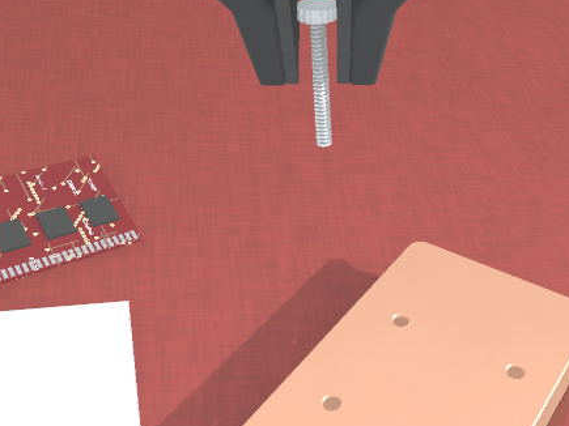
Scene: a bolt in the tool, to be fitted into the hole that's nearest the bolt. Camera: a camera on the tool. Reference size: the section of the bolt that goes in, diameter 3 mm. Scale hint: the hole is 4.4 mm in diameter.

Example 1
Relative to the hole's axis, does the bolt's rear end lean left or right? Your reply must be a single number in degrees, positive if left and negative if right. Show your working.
Leading end at [324, 143]
20 mm back along its center line: [318, 41]
If it were straight, that would be at [320, 44]
The difference has a component of 1.9 px left
At about 5.72 px/mm, that's 1.9 / 5.72 = 0.3 mm
Its rear end leans asin(0.3 / 20) = 1° that way, so its leading end points right
=> 1
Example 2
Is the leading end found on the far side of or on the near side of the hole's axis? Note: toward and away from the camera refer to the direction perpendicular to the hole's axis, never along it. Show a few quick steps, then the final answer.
Leading end at [324, 143], hole at [331, 402]
Gap along the axis ≈ 75.0 mm
Pushed straight in, it lands at [332, 393]
Its miss has a component of 9.3 px to the far side
Scale that way ≈ 3.1 px/mm
Offset = 9.3 / 3.1 = 3.0 mm
=> Far side
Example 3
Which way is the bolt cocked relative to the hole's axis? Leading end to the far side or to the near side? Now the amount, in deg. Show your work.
Leading end at [324, 143]
20 mm back along its center line: [318, 41]
If it were straight, that would be at [320, 44]
The difference has a component of 3.1 px to the far side
At about 2.42 px/mm, that's 3.1 / 2.42 = 1.3 mm
Its rear end leans asin(1.3 / 20) = 4° that way, so its leading end points to the near side
=> Near side, 4 deg
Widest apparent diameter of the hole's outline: 17 px
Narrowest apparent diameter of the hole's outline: 14 px
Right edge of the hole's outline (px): [340, 402]
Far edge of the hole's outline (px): [331, 395]
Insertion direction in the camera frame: [0.02, 0.76, 0.65]
